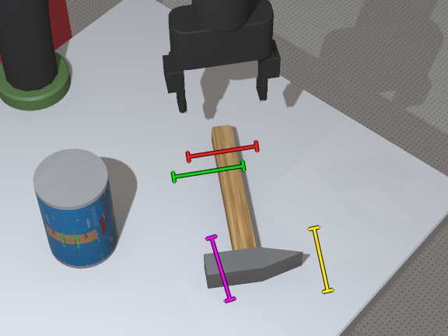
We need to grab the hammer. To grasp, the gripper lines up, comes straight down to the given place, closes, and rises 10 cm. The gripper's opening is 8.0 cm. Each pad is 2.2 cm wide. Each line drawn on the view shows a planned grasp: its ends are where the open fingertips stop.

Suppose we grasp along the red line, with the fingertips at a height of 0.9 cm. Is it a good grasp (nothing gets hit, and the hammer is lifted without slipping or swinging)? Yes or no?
No
